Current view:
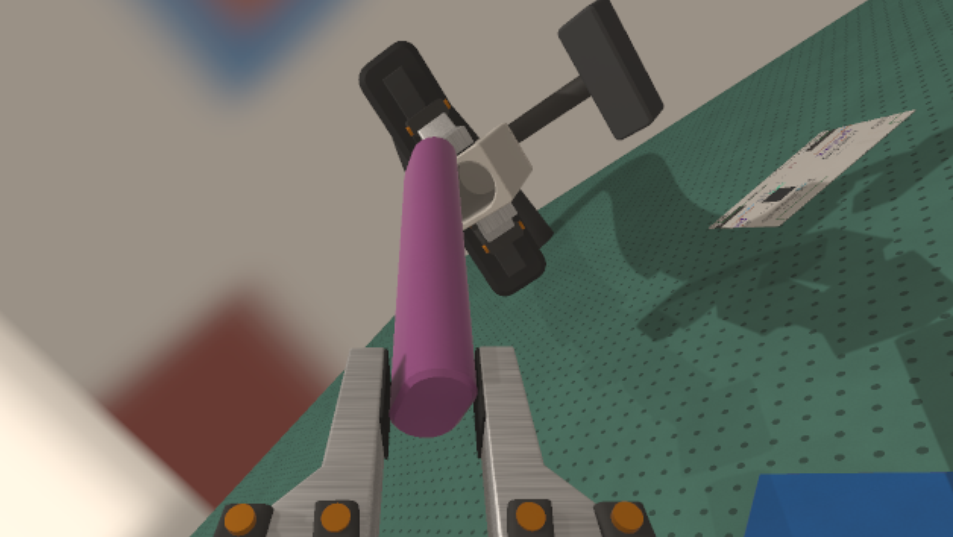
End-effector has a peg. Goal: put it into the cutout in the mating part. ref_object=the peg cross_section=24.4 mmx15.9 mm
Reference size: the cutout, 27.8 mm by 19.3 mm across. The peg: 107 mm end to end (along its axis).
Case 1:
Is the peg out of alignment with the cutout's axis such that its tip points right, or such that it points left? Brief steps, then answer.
Tip at (430, 167)
50 mm back along its center line: (430, 250)
If it were straight, that would be at (372, 210)
The difference has a component of 52.8 px right
At about 3.28 px/mm, that's 52.8 / 3.28 = 16.1 mm
Its tail end leans asin(16.1 / 50) = 19° that way, so its tip points left
Final answer: Left
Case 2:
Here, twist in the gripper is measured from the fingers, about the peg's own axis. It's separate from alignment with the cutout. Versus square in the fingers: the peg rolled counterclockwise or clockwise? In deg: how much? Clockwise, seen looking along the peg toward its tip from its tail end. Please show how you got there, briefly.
Across its tip, its midline runs from (412, 161) to (447, 173)
Square in the fingers, that would run from (411, 167) to (448, 167)
So it's rolled about 20° clockwise
Final answer: Clockwise, 20°
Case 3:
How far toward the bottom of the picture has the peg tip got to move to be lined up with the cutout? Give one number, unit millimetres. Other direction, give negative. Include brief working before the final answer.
Tip at (430, 167), cutout at (460, 194)
Gap along the axis ≈ 10.4 mm
Pushed straight in, it lands at (439, 160)
Its miss has a component of 31.8 px toward the top of the picture
Scale that way ≈ 2.65 px/mm
Offset = 31.8 / 2.65 = 12.0 mm
Final answer: 12.0
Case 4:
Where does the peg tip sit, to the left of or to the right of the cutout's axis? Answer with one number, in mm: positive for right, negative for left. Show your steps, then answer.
Tip at (430, 167), cutout at (460, 194)
Gap along the axis ≈ 10.4 mm
Pushed straight in, it lands at (439, 160)
Its miss has a component of 22.6 px left
Scale that way ≈ 2.53 px/mm
Offset = 22.6 / 2.53 = 8.9 mm
Final answer: -8.9
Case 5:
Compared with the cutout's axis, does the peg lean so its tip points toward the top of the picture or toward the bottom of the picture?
Up
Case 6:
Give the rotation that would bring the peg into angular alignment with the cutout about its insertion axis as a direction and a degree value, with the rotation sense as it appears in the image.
clockwise 31 deg
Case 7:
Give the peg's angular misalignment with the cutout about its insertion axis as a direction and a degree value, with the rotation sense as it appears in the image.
anticlockwise 31 deg
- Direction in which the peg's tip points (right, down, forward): [0.00, -0.71, 0.71]
